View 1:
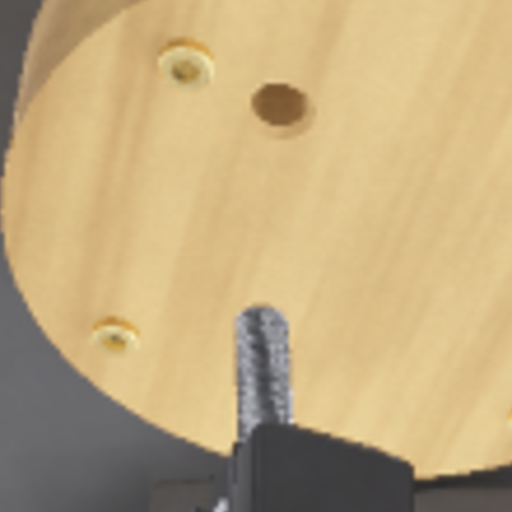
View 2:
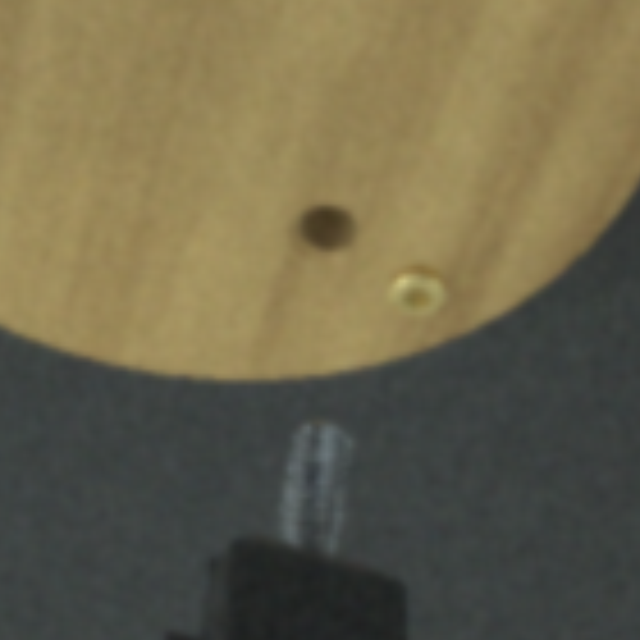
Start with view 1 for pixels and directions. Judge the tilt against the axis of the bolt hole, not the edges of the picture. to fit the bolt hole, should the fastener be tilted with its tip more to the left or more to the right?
right
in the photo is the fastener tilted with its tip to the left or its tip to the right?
left
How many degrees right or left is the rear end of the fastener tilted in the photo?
5° right.
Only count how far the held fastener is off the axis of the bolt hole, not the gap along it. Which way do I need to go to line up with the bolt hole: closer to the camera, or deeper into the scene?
Closer to the camera.
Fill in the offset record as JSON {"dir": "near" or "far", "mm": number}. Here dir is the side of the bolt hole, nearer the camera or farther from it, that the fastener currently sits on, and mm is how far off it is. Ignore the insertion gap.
{"dir": "far", "mm": 1.3}
